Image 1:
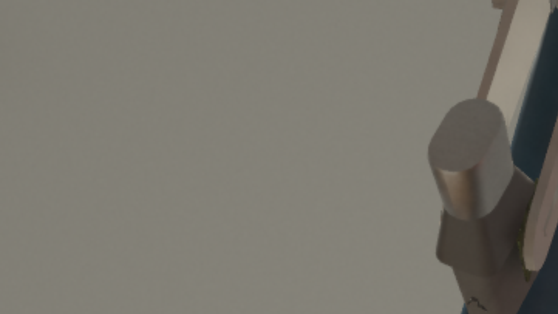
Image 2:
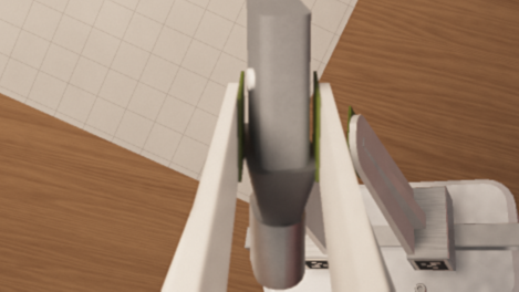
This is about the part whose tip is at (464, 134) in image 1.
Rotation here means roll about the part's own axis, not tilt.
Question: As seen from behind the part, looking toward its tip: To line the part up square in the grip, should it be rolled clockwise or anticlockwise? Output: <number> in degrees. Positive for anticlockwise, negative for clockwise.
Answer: -11
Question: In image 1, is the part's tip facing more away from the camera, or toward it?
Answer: toward
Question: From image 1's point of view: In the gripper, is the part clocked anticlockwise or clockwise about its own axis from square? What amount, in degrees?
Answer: 11° clockwise
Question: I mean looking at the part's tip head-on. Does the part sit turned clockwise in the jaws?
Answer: yes
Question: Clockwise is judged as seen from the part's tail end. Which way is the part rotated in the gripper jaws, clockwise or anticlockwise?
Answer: anticlockwise
